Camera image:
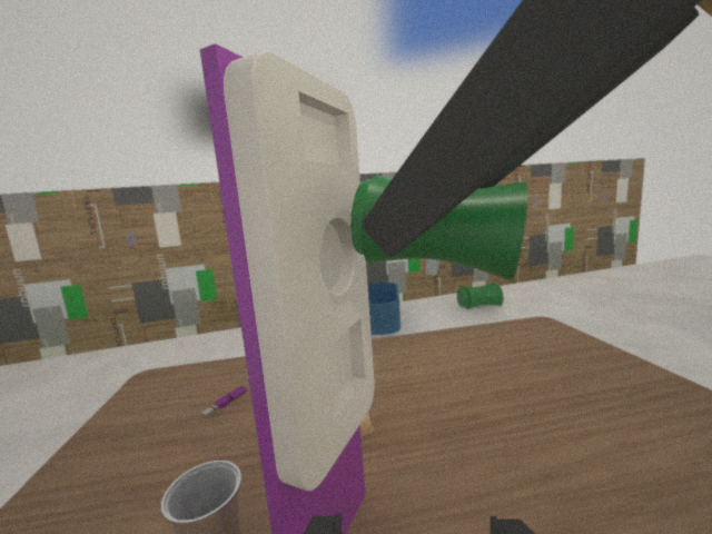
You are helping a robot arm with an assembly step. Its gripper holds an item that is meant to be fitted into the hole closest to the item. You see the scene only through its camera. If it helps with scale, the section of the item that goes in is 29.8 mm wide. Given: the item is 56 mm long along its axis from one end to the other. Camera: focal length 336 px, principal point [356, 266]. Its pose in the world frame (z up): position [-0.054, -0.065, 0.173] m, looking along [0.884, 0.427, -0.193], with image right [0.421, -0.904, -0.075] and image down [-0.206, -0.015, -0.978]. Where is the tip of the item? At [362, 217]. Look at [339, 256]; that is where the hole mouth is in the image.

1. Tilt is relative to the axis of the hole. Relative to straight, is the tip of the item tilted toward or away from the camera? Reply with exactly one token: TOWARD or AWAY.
TOWARD
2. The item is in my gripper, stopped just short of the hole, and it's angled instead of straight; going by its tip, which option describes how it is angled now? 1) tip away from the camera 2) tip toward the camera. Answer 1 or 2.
2
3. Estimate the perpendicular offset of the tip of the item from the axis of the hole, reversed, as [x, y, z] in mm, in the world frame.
[0.9, 0.0, -16.2]
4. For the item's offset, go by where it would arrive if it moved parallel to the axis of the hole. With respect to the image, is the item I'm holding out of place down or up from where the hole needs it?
up
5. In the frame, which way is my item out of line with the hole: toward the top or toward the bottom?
top
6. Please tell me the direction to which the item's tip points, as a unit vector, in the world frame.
[-0.11, 0.98, 0.13]
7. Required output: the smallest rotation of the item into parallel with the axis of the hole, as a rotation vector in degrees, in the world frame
[-8, 0, -6]
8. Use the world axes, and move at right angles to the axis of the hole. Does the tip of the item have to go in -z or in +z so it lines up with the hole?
-z
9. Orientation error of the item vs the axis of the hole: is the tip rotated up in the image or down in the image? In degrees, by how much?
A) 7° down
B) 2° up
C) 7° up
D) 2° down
C
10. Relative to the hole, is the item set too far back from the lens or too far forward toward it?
Too far forward toward the lens, 3 mm.
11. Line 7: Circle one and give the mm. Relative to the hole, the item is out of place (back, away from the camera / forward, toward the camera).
Forward, toward the camera, 3 mm
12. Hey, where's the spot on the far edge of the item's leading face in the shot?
[371, 218]
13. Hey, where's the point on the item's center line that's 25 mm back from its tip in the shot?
[425, 222]
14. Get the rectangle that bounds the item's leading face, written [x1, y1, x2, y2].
[350, 181, 372, 252]
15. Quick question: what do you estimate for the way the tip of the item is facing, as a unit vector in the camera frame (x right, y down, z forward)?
[-0.95, -0.12, 0.30]
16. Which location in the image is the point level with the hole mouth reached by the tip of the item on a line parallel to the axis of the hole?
[335, 218]
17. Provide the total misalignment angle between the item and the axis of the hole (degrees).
10°
